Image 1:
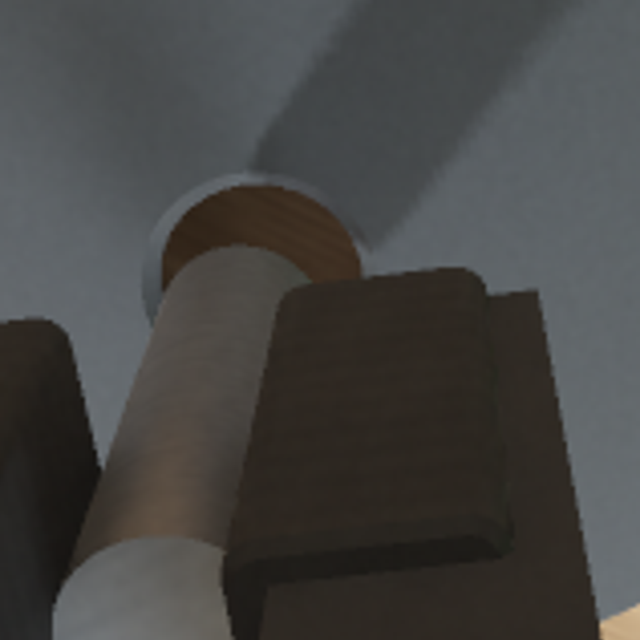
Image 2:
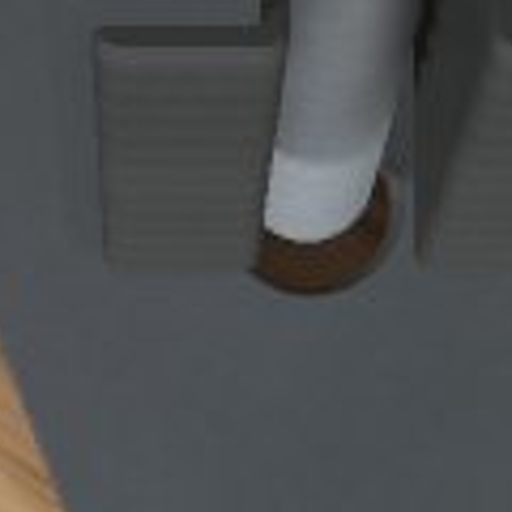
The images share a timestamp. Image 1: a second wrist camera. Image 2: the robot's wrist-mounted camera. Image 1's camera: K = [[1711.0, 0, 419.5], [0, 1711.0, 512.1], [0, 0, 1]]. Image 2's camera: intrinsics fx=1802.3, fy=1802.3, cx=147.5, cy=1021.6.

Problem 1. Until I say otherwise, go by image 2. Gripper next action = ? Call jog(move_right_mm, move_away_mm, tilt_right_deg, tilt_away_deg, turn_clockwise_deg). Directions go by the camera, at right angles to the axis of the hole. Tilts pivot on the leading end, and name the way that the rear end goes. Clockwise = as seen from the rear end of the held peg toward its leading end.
jog(0.6, 0.4, 0, 0, 0)
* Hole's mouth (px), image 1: [260, 288]
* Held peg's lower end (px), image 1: [243, 324]
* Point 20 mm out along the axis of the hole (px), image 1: [229, 431]
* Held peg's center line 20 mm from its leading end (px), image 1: [206, 481]
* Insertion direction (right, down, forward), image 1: [0.00, -0.47, 0.88]
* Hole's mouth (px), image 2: [311, 199]
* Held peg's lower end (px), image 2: [307, 175]
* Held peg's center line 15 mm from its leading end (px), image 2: [327, 72]
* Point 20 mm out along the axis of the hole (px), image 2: [338, 67]
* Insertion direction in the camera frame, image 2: [0.00, -0.03, 1.00]
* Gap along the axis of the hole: 4.8 mm
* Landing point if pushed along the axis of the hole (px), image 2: [301, 203]
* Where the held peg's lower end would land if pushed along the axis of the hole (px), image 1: [249, 294]
